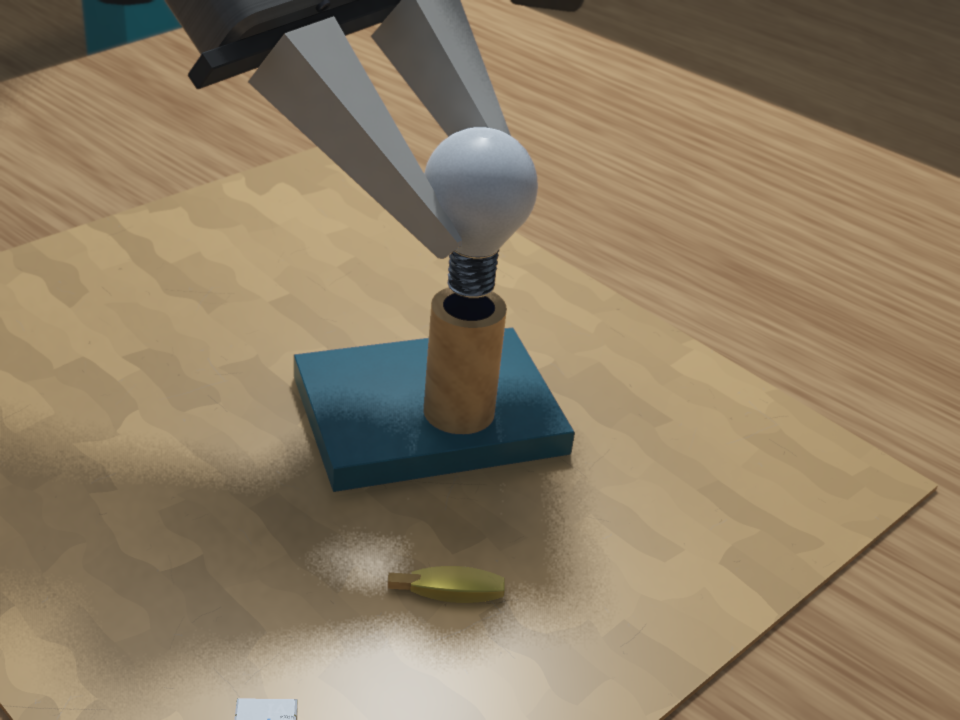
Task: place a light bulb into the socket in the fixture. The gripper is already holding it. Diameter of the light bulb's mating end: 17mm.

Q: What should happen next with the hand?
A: It's lined up and straight, so guide it straight in.
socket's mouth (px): (469, 305)
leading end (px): (470, 285)
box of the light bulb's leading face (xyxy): [448, 273, 493, 297]
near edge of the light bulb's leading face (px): (469, 297)
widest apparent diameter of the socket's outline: 53 px
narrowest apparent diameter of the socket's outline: 29 px
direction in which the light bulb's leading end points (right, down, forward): [-0.08, 0.80, 0.60]
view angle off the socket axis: 56 degrees
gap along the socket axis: 9 mm
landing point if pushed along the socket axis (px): (469, 305)
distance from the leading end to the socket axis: 0 mm
